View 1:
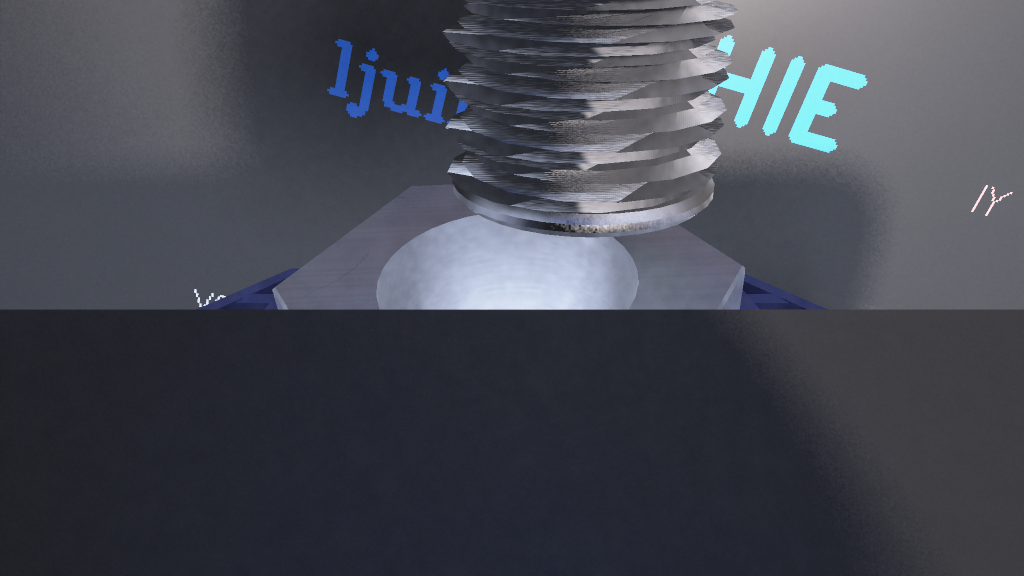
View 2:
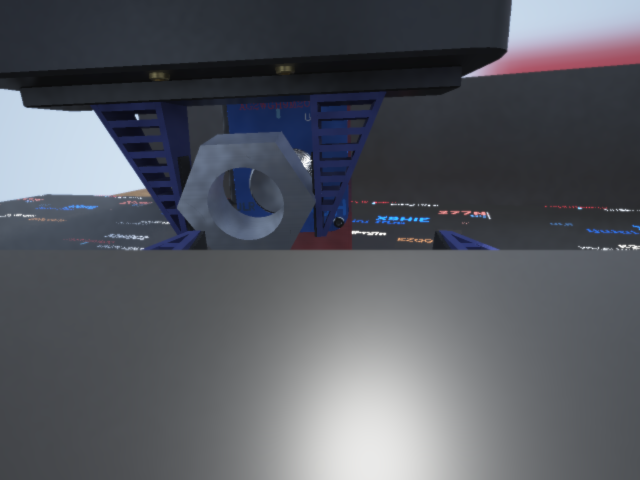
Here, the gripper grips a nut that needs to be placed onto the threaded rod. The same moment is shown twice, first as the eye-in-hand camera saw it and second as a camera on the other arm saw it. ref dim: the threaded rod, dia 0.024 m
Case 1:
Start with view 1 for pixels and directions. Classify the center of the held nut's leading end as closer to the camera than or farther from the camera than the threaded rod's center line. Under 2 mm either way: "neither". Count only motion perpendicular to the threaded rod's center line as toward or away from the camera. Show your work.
View 1: leading end at (506, 276), threaded rod at (581, 189)
View 2: leading end at (256, 186), threaded rod at (278, 185)
Let g be the gap along the axis, d the offset away from view 1's camera, and s the offset to the right in view 1
s ≈ -6.6 mm
In view 1 it looks 8.2 mm out along the axis: 0.94 g - 0.33 d - 0.02 s = 8.2
In view 2 it looks -4.7 mm across the axis (down is positive): 0.83 d + 0.56 s = -4.7
Solving: g = 8.2 mm, d = -1.2 mm
Final answer: neither

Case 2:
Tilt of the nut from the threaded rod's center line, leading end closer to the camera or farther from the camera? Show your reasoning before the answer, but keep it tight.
Leading end at (506, 276)
10 mm back along its center line: (512, 357)
If it were straight, that would be at (507, 367)
The difference has a component of 8.2 px farther from the camera
At about 5.36 px/mm, that's 8.2 / 5.36 = 1.5 mm
Its tail end leans asin(1.5 / 10) = 9° that way, so its leading end points closer to the camera
Final answer: Closer

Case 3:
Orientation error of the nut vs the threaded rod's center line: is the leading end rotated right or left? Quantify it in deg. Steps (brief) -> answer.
Leading end at (506, 276)
10 mm back along its center line: (512, 357)
If it were straight, that would be at (507, 367)
The difference has a component of 4.6 px right
At about 9.99 px/mm, that's 4.6 / 9.99 = 0.5 mm
Its tail end leans asin(0.5 / 10) = 3° that way, so its leading end points left
Final answer: Left, 3°

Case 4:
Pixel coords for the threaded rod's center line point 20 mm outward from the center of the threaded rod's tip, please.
(573, 377)

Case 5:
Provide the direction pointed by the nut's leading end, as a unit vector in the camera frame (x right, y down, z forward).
[-0.05, -0.81, -0.58]

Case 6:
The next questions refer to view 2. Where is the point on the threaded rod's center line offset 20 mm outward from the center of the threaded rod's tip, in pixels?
(268, 193)

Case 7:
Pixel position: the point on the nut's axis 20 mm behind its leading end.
(246, 204)

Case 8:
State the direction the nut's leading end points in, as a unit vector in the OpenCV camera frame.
[0.00, -0.42, 0.91]

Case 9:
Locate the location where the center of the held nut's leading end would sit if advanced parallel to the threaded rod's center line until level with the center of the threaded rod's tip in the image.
(260, 183)

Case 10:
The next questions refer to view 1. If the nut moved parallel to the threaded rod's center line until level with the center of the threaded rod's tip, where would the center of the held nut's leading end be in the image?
(506, 193)

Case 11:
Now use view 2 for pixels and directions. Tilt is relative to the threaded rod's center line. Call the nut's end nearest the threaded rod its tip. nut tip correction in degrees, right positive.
3
